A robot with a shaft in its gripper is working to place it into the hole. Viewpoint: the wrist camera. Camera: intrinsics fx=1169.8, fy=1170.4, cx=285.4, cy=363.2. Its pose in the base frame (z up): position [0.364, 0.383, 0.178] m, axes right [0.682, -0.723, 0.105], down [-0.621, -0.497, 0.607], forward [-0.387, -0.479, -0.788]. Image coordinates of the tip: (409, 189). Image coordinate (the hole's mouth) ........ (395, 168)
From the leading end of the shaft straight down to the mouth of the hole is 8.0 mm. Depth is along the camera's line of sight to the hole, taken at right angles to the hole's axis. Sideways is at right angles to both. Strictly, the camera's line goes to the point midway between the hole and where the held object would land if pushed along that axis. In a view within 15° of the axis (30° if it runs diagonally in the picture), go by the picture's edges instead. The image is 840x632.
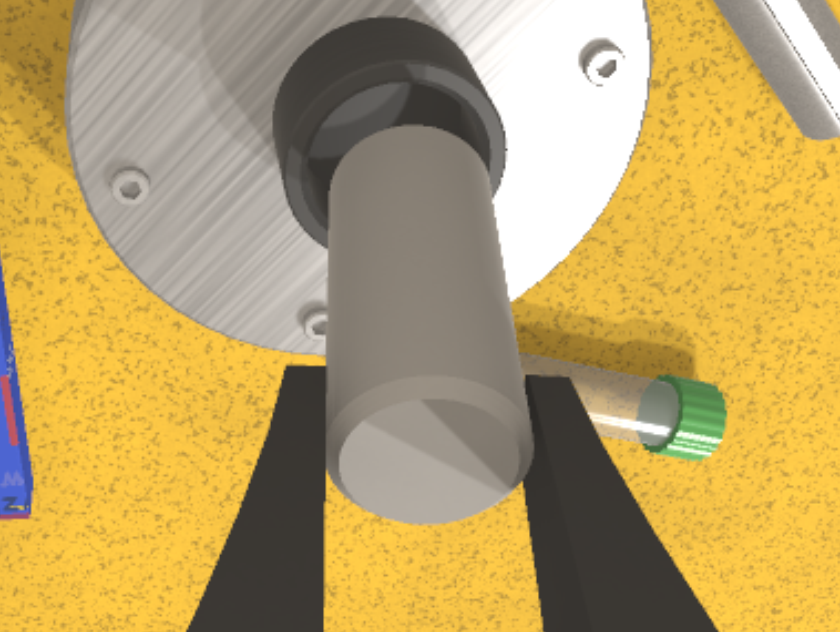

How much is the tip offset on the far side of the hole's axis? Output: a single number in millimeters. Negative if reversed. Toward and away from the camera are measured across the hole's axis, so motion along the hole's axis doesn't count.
-1
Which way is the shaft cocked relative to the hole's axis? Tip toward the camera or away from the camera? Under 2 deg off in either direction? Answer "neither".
neither
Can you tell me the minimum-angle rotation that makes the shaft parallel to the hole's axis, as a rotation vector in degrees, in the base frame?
[4, 8, 0]
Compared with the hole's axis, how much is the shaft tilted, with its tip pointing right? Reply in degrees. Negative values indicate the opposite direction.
9
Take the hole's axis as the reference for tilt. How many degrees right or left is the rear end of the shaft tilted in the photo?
9° left.
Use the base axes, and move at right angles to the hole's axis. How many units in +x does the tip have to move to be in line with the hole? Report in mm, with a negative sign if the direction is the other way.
-1
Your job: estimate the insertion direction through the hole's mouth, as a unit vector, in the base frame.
[0.00, 0.00, -1.00]
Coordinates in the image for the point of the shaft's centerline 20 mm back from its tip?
(415, 282)
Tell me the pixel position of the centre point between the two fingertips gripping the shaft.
(422, 394)
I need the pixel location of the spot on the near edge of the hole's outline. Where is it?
(367, 93)
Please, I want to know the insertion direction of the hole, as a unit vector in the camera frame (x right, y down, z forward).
[-0.11, -0.61, 0.79]
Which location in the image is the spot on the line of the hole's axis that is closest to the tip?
(406, 197)
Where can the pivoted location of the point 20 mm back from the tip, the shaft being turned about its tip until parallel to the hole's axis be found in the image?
(441, 274)
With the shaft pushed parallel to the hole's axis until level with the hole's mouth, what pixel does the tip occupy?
(398, 161)
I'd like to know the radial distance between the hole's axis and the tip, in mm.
1
